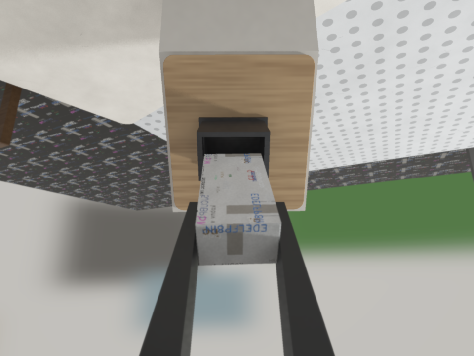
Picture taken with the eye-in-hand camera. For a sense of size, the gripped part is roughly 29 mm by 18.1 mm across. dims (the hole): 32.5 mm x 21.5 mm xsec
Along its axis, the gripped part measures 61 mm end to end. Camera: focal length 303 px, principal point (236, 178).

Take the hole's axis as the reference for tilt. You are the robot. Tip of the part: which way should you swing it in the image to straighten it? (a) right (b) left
a
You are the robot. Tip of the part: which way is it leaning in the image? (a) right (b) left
b
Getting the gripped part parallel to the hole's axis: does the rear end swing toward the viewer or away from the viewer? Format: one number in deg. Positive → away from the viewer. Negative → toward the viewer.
-7
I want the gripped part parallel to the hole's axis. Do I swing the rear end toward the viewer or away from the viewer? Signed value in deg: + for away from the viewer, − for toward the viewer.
-7
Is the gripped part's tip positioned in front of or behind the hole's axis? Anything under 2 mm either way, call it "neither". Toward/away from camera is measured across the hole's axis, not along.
behind
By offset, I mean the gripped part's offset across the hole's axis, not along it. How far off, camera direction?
5.9 mm too far from the camera.
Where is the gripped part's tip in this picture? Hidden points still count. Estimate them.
(232, 169)
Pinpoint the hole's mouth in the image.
(233, 157)
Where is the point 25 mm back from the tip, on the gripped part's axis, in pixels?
(234, 193)
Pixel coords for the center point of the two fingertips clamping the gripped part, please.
(236, 211)
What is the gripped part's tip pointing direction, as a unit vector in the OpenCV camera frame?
[-0.04, -0.46, 0.89]
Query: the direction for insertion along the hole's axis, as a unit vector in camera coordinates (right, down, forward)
[-0.01, -0.35, 0.94]
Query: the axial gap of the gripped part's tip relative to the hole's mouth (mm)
2.7 mm
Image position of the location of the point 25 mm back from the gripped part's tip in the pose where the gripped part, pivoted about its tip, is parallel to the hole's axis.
(232, 187)
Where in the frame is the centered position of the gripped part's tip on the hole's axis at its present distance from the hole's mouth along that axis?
(233, 158)
